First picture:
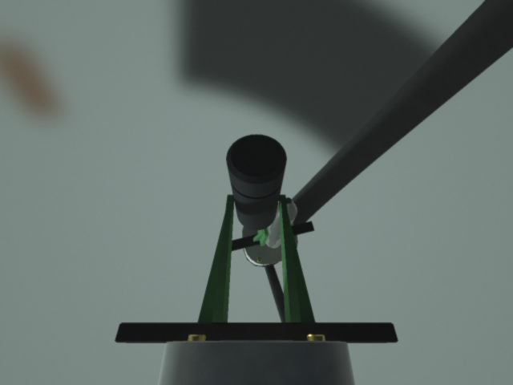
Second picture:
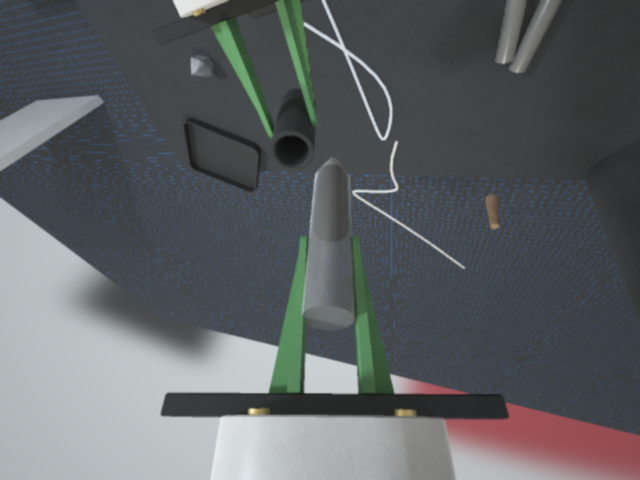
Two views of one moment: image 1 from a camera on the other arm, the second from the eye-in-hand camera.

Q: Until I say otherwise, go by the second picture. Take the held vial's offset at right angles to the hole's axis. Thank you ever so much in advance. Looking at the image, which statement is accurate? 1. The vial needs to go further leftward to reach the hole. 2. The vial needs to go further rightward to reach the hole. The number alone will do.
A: 1

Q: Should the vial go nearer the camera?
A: Yes

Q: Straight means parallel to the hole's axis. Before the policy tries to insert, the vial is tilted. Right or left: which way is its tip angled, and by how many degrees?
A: Right, 2 degrees

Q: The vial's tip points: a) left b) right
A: b

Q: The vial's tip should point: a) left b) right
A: a
